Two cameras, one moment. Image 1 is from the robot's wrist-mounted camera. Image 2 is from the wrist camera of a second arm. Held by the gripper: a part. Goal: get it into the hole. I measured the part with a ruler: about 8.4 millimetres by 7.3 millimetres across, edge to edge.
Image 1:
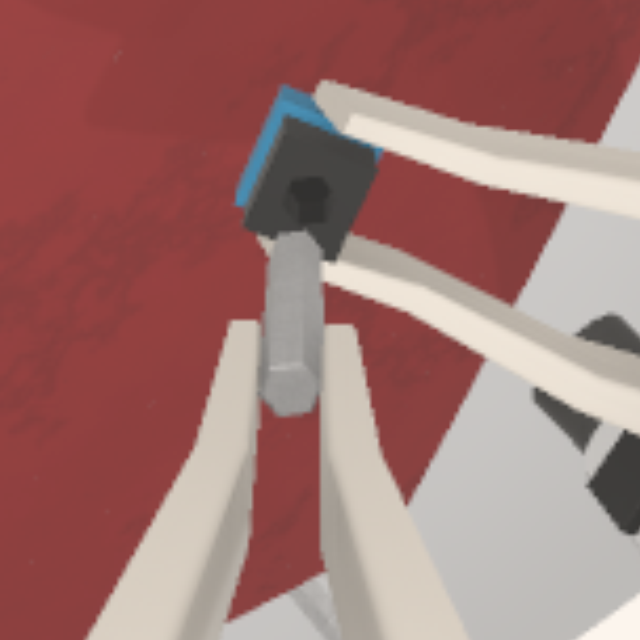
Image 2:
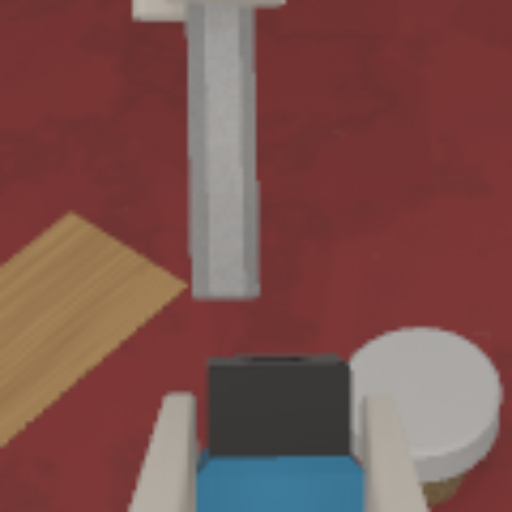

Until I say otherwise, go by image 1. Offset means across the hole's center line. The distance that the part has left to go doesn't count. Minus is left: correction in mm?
2 mm

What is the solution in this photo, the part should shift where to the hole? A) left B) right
B

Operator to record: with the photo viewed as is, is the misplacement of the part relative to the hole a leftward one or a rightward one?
Leftward

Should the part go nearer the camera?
Yes

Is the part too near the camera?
No

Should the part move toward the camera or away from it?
toward
